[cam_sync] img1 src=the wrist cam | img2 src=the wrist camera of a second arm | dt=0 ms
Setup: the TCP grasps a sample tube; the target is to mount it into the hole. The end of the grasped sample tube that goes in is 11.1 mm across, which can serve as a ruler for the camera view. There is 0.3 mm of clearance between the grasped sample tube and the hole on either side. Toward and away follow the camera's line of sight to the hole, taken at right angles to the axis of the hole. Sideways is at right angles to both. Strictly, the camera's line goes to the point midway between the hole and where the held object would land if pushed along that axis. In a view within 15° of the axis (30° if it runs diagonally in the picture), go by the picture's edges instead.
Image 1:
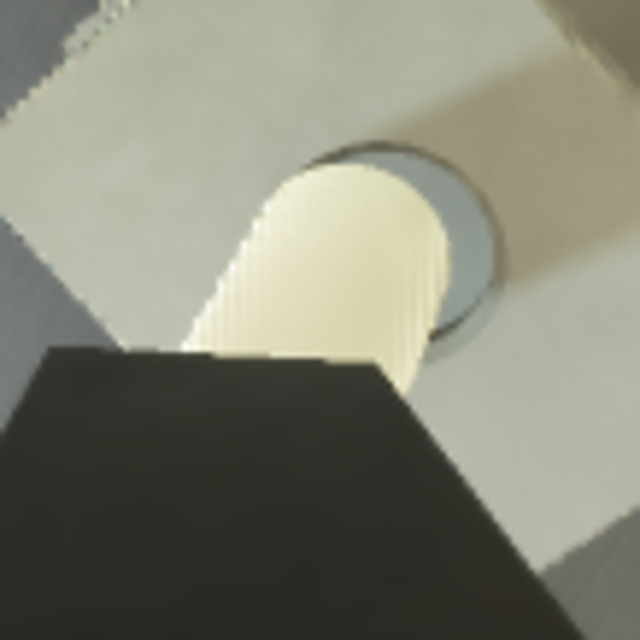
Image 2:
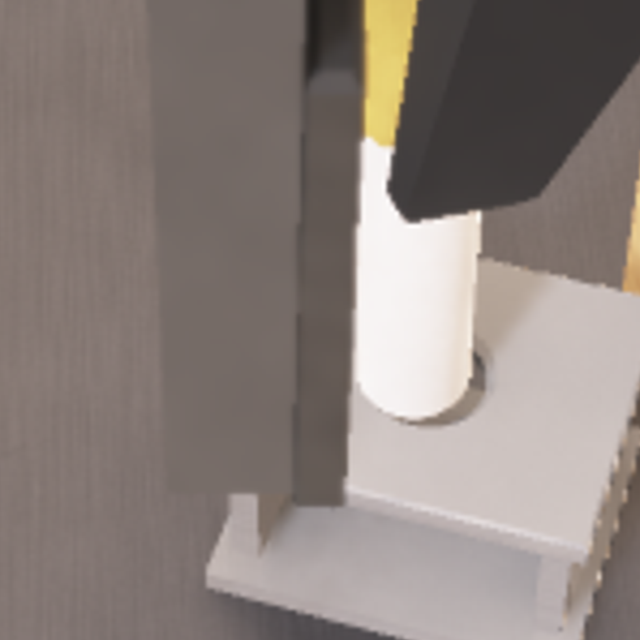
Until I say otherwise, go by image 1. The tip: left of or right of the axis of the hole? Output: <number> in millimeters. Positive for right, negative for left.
-1.7

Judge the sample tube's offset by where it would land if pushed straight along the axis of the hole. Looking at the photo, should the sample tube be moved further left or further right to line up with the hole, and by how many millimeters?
Further right, 1.7 mm
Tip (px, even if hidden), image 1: (353, 253)
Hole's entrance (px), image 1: (385, 258)
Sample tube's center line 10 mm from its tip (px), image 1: (318, 326)
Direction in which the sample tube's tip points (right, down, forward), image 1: [0.24, -0.47, 0.85]
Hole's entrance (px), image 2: (429, 373)
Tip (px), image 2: (413, 377)
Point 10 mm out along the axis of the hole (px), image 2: (432, 310)
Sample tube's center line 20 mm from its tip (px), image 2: (418, 247)
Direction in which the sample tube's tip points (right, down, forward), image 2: [0.05, 0.51, 0.86]
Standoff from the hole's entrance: 0.2 mm
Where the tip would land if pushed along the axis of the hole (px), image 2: (413, 378)
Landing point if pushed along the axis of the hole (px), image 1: (353, 252)

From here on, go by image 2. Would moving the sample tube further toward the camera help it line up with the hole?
No

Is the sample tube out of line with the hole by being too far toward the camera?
Yes
